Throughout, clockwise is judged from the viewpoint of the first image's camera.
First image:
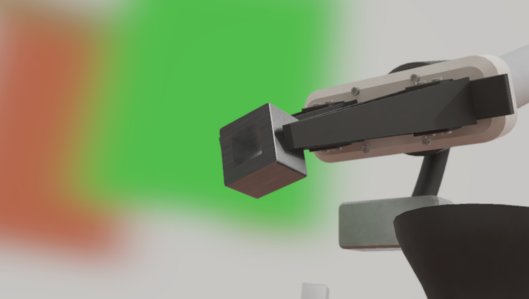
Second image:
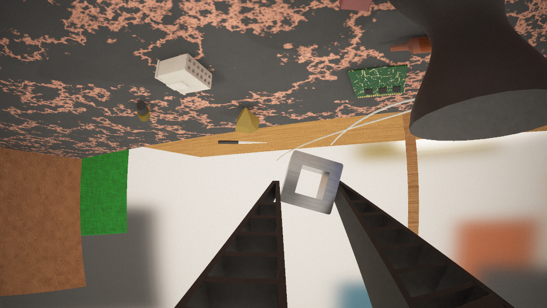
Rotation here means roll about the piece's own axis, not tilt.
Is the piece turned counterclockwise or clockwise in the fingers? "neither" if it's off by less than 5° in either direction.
Counterclockwise
